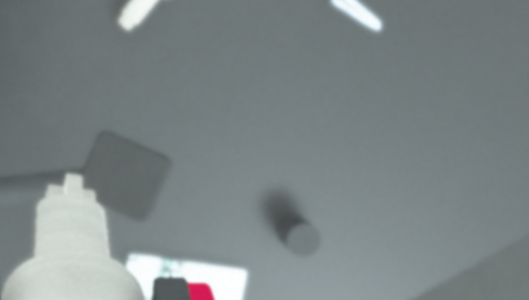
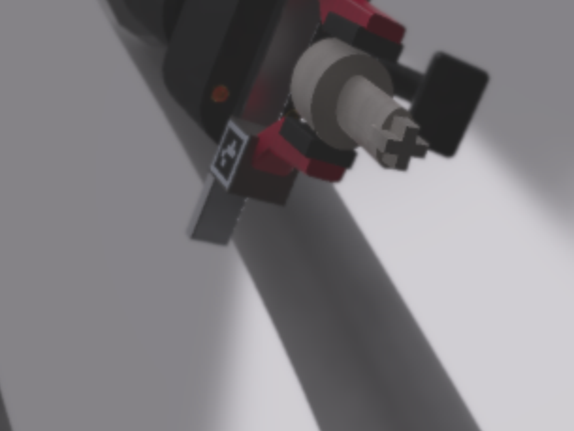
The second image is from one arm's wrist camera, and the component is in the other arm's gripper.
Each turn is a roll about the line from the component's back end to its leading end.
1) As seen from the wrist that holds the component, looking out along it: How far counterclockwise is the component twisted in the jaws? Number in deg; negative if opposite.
-10
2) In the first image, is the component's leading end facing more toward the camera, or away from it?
Away
